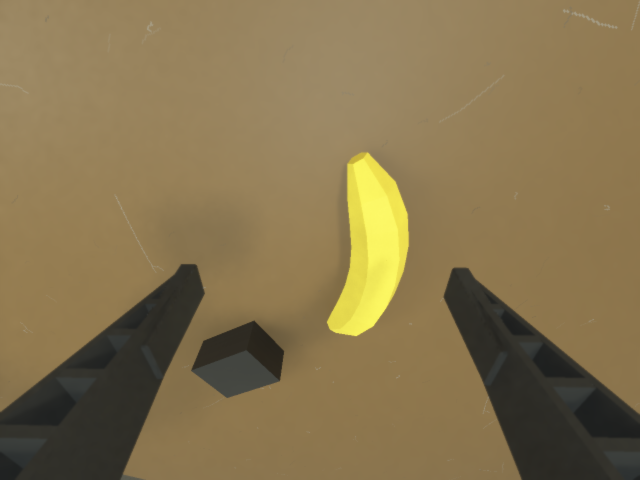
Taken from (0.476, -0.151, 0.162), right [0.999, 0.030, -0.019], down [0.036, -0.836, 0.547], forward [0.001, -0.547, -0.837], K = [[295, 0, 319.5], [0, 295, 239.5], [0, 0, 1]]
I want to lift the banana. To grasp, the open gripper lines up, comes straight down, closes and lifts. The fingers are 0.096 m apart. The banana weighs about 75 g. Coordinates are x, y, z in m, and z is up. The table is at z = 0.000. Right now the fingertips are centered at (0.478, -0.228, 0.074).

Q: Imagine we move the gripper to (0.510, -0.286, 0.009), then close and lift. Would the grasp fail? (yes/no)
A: no

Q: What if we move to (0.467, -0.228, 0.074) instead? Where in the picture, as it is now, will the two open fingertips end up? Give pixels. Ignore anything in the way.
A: (174, 278) and (419, 281)

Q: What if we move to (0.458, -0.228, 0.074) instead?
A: (152, 277) and (397, 280)

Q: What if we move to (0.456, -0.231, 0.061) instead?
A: (164, 263) and (384, 266)

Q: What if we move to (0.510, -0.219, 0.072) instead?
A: (282, 261) and (535, 265)
